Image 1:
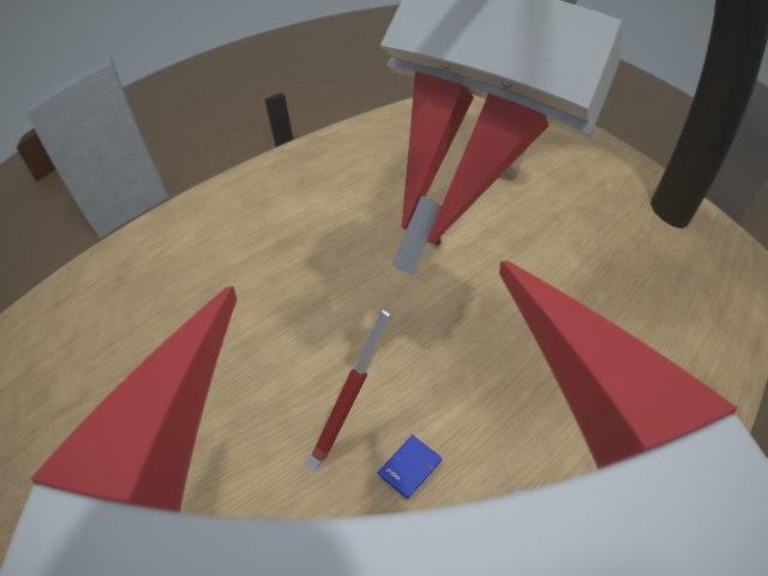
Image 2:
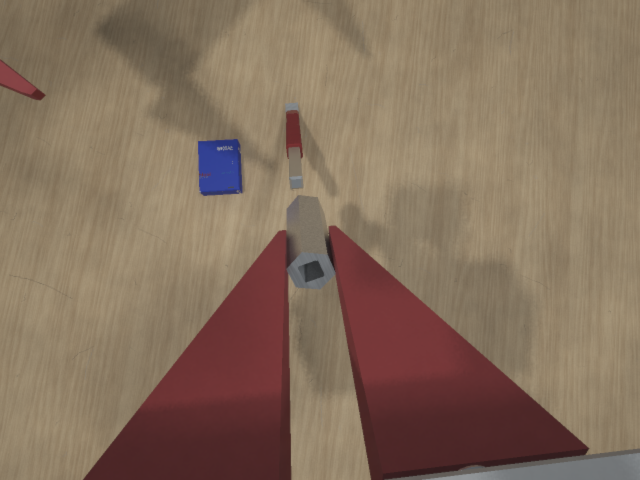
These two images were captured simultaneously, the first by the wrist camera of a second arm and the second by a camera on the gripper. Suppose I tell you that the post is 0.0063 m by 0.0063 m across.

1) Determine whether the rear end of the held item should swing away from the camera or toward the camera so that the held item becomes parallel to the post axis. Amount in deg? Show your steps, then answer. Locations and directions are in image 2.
Leading end at [305, 210]
30 mm back along its center line: [309, 251]
If it were straight, that would be at [309, 252]
The difference has a component of 0.9 px toward the camera
At about 2.46 px/mm, that's 0.9 / 2.46 = 0.4 mm
Its rear end leans asin(0.4 / 30) = 1° that way, so its leading end points away from the camera
Final answer: Away, 1°
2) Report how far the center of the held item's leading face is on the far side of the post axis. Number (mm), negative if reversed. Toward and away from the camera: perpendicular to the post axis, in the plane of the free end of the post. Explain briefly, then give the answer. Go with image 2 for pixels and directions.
Image 2: leading end at [305, 210], post at [296, 183]
Image 1: leading end at [403, 268], post at [388, 311]
Let g be the gap along the axis, d the offset away from image 2's camera, and s the offset to the right in image 2
s ≈ 3.1 mm
In image 2 it looks 11.1 mm out along the axis: 0.4 g + 0.92 d - 0.02 s = 11.1
In image 1 it looks 25.7 mm out along the axis: 0.93 g + 0.34 d + 0.15 s = 25.7
Solving: g = 27.0 mm, d = 0.4 mm
Final answer: 0.4
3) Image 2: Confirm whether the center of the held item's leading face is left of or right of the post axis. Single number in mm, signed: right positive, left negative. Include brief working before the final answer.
Leading end at [305, 210], post at [296, 183]
Gap along the axis ≈ 26.9 mm
Pushed straight on, it lands at [303, 184]
Its miss has a component of 6.6 px right
Scale that way ≈ 2.13 px/mm
Offset = 6.6 / 2.13 = 3.1 mm
Final answer: 3.1
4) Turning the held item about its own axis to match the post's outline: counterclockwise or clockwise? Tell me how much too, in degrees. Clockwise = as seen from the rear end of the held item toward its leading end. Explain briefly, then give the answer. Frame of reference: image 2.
Across its leading end, its midline runs from [290, 216] to [321, 205]
Matched to the post, that would run from [289, 212] to [322, 209]
So it's rolled about 17° counterclockwise
Final answer: Clockwise, 17°
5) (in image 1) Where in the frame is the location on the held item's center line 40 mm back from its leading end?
[432, 203]
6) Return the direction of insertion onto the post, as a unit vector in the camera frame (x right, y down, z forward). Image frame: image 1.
[-0.39, 0.86, 0.32]
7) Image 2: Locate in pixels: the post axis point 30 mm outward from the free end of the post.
[298, 213]
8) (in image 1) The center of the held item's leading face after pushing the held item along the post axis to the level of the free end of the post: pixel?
[384, 308]
